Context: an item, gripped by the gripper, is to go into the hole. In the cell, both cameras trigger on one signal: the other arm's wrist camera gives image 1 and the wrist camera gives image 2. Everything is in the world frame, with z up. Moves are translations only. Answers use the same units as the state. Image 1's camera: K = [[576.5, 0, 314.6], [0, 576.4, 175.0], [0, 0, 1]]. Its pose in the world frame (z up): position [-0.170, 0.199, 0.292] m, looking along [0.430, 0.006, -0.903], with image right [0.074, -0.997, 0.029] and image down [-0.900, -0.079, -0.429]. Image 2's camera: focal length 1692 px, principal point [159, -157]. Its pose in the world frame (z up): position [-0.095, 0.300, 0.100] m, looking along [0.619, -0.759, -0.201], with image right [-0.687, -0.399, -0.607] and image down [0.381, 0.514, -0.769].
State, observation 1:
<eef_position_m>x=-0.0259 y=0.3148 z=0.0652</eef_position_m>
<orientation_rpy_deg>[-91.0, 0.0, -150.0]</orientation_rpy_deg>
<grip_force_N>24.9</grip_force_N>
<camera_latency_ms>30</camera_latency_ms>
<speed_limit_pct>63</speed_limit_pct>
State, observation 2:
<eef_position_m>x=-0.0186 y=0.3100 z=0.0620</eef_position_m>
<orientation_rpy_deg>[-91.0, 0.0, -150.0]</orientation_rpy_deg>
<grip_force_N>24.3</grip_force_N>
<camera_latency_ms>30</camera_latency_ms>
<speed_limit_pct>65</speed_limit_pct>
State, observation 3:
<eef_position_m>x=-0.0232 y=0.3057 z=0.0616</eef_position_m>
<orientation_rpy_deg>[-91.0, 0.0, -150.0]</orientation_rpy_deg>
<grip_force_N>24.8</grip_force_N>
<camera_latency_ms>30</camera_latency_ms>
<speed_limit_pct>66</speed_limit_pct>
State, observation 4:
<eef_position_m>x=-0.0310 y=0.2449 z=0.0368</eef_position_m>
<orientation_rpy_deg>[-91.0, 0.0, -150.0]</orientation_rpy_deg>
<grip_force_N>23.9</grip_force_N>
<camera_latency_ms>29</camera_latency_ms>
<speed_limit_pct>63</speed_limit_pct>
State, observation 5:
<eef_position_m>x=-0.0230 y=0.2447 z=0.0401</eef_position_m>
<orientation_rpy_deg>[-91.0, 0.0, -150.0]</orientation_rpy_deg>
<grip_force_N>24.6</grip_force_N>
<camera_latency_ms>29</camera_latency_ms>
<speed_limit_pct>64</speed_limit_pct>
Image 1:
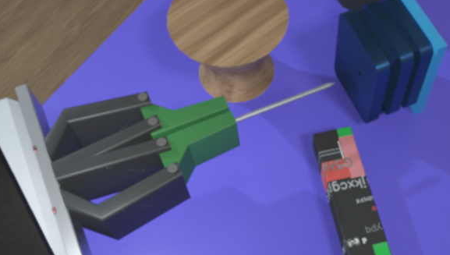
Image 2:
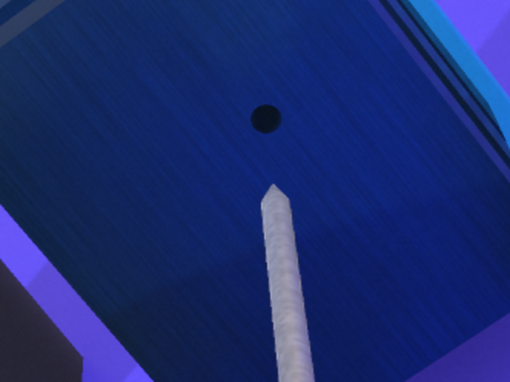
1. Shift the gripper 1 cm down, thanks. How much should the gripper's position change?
x=0.0000 y=0.0000 z=-0.0100
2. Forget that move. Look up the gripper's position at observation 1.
x=-0.0259 y=0.3148 z=0.0652
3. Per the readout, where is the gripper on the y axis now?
0.2447 m
